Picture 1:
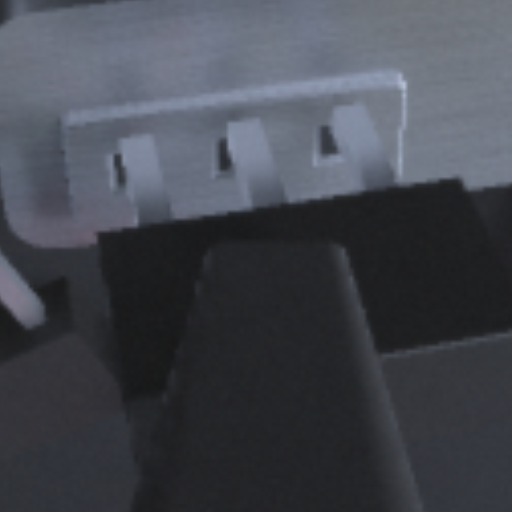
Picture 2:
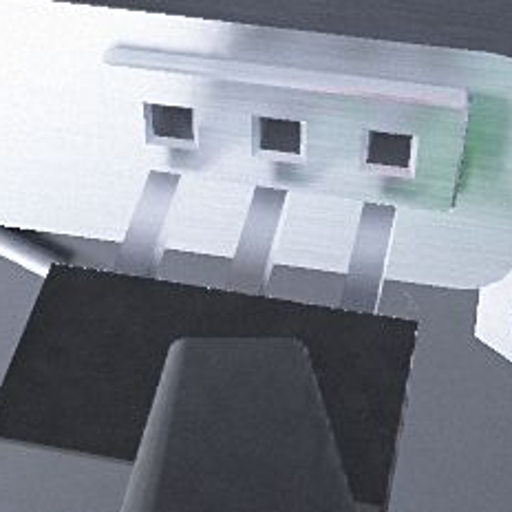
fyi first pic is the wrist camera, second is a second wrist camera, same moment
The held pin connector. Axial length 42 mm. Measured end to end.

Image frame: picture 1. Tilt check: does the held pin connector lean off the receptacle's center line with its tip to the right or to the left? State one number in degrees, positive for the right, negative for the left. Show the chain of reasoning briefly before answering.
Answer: Tip at (243, 133)
10 mm back along its center line: (262, 190)
If it were straight, that would be at (260, 192)
The difference has a component of 2.2 px to the right
At about 9.4 px/mm, that's 2.2 / 9.4 = 0.2 mm
Its back end leans asin(0.2 / 10) = 1° that way, so its tip points to the left
Final answer: -1

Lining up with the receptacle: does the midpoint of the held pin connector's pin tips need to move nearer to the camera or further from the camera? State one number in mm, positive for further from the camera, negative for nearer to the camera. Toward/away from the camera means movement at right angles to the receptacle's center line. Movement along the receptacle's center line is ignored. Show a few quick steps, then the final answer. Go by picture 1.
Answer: Picture 1: tip at (243, 133), receptacle at (238, 157)
Picture 2: tip at (271, 199), receptacle at (278, 140)
Let g be the gap along the axis, d the offset away from picture 1's camera, and s the offset to the right in picture 1
s ≈ 1.3 mm
In picture 1 it looks -2.4 mm out along the axis: 0.67 g + 0.75 d = -2.4
In picture 2 it looks 6.5 mm out along the axis: 0.67 g - 0.69 d + 0.27 s = 6.5
Solving: g = 3.1 mm, d = -5.9 mm
Final answer: 5.9

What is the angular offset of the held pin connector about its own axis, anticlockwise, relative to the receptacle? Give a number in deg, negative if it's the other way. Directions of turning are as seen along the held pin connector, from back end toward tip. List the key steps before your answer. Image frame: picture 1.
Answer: Across its tip, its midline runs from (120, 151) to (362, 115)
Matched to the receptacle, that would run from (120, 151) to (362, 115)
So it's rolled about 0°
Final answer: 0

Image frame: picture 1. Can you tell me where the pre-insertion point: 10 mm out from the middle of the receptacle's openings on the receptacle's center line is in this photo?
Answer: (254, 215)

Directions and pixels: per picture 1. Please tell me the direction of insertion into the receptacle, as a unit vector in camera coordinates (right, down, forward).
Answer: [-0.20, -0.67, 0.71]

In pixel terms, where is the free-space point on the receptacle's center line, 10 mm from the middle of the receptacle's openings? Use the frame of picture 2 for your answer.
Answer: (261, 202)

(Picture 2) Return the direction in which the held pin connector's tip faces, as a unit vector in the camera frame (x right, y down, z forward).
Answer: [0.22, -0.74, 0.63]

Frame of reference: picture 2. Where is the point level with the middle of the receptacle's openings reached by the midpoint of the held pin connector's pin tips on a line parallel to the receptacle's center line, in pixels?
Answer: (276, 181)

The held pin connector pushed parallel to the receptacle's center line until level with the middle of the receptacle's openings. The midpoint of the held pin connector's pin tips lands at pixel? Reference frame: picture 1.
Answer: (238, 116)

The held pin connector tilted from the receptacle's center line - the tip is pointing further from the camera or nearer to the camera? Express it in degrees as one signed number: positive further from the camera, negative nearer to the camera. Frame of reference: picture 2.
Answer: -1
